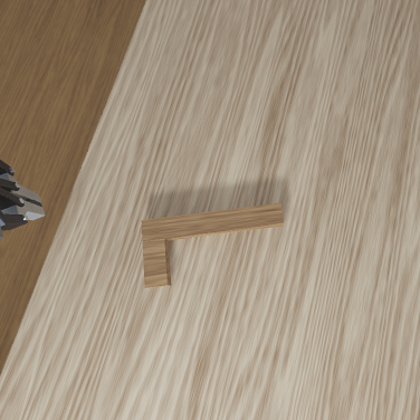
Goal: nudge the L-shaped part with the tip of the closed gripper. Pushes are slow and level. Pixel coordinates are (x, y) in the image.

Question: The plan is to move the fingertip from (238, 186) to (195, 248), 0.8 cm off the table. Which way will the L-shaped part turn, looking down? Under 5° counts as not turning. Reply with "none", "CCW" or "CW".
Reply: CW
